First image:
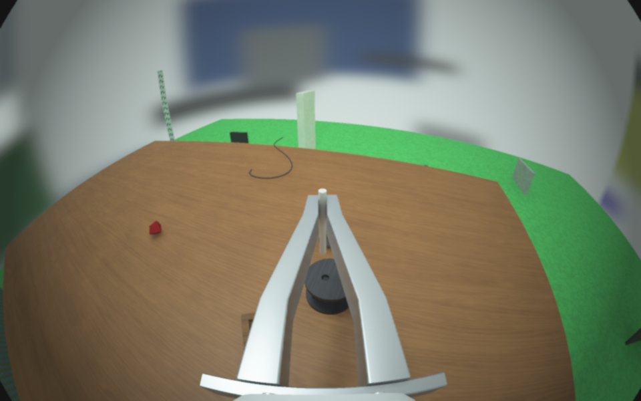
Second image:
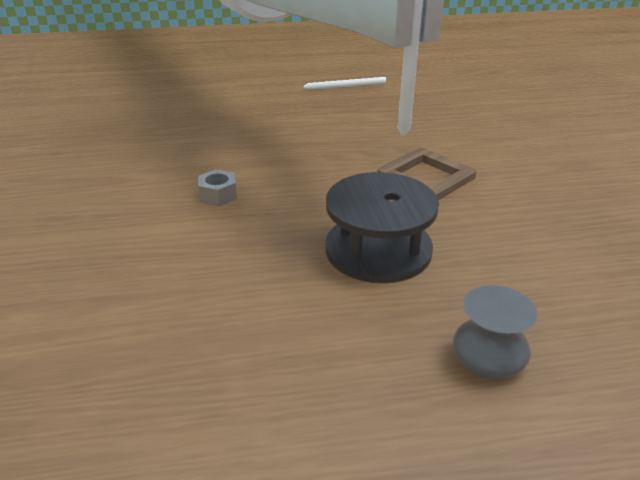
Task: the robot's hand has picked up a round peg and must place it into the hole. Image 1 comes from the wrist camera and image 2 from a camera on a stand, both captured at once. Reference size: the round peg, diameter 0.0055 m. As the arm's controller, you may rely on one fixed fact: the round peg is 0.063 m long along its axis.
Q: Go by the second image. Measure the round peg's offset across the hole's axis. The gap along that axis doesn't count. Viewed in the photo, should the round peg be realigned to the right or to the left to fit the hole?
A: Left

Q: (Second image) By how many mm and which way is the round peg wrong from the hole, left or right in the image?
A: 2.7 mm right

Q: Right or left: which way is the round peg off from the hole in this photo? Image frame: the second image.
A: It's off to the right.
